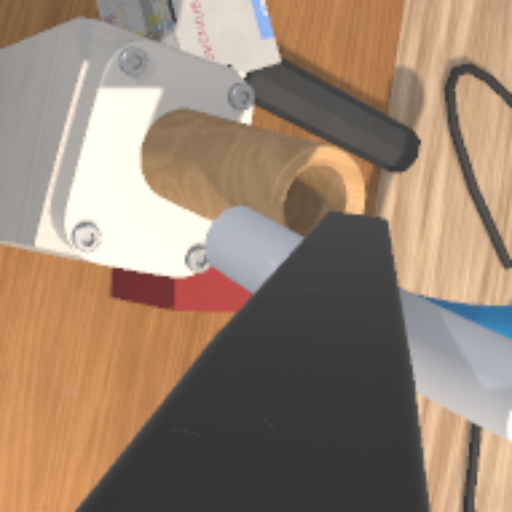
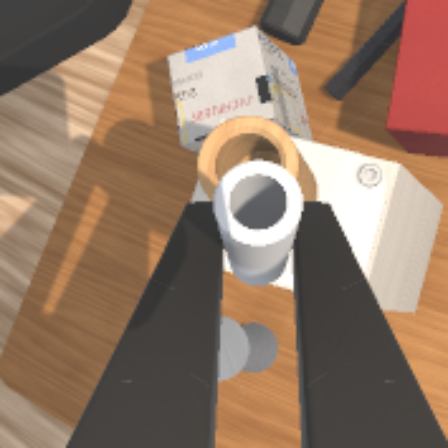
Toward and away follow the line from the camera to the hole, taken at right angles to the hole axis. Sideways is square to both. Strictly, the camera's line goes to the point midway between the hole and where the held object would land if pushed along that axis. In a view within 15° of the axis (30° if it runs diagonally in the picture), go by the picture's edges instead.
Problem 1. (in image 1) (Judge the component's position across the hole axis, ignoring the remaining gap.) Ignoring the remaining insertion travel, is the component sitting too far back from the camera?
No.
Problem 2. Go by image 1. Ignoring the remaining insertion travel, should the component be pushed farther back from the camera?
Yes.
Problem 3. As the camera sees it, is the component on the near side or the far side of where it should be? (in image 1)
the near side
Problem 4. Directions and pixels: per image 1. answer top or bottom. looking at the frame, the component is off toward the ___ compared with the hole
bottom
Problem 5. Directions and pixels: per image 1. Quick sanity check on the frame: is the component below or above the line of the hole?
Below
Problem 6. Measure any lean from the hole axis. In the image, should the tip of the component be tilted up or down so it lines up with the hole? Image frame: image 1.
down
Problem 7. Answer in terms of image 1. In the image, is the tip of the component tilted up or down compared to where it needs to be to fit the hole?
up
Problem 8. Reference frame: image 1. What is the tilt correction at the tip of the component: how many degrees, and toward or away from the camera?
9° away from the camera
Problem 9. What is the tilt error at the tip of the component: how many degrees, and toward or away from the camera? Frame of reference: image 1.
9° toward the camera
